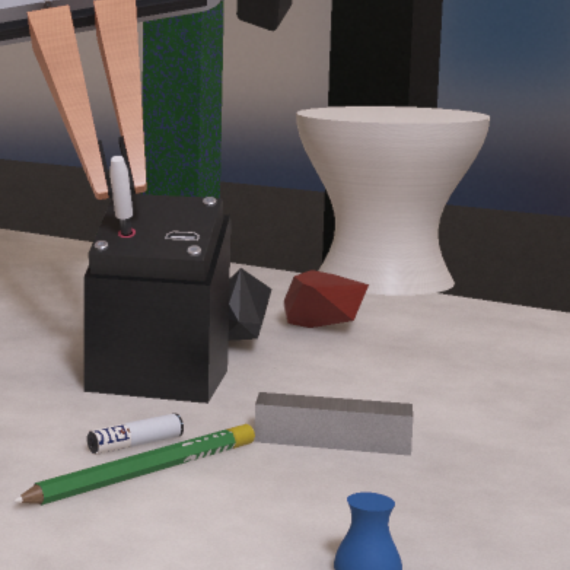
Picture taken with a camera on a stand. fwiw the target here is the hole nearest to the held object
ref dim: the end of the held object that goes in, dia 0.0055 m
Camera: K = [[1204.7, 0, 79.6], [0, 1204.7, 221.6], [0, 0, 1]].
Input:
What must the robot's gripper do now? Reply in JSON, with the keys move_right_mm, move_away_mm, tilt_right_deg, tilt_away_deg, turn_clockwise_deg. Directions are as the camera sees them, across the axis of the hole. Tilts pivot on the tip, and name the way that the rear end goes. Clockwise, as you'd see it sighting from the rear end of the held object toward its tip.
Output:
{"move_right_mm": 0.2, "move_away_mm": 0.0, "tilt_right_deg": 0, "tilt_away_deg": 0, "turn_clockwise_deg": 0}
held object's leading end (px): [126, 232]
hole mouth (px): [126, 232]
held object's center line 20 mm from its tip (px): [122, 198]
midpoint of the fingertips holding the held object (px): [121, 192]
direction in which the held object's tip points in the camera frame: [0.12, 0.82, 0.56]
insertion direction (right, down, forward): [0.12, 0.81, 0.57]
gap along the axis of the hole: 0.2 mm
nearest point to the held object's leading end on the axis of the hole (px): [126, 232]
